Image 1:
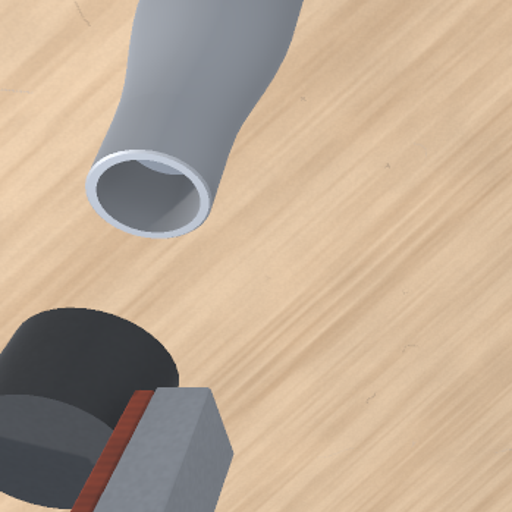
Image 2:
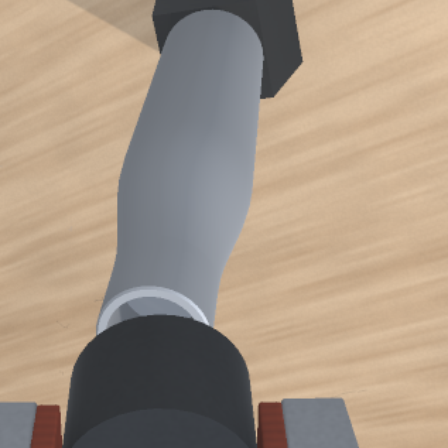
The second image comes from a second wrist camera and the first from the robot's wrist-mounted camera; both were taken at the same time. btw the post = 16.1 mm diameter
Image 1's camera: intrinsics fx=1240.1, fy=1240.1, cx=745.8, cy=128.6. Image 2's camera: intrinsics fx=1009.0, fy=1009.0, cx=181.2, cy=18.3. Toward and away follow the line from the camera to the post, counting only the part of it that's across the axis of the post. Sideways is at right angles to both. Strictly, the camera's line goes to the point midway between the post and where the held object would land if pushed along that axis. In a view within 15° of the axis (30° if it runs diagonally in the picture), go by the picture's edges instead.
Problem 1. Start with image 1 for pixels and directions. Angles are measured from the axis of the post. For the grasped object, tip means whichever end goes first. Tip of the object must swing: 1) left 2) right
1
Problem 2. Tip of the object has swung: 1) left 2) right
2
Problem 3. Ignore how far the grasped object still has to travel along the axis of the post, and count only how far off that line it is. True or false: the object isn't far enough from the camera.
False
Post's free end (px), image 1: (148,196)
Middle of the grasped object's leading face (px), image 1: (97,364)
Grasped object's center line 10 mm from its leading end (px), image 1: (61,425)
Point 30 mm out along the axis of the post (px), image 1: (83,364)
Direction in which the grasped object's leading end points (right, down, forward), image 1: [0.00, -0.58, 0.82]
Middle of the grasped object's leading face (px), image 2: (160,386)
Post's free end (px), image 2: (153,337)
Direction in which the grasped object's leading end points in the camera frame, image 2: [-0.01, -0.37, 0.93]
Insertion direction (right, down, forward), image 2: [0.11, -0.32, 0.94]
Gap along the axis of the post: 21 mm
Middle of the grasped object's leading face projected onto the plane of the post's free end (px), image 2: (180,280)
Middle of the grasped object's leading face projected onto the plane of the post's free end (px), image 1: (140,249)
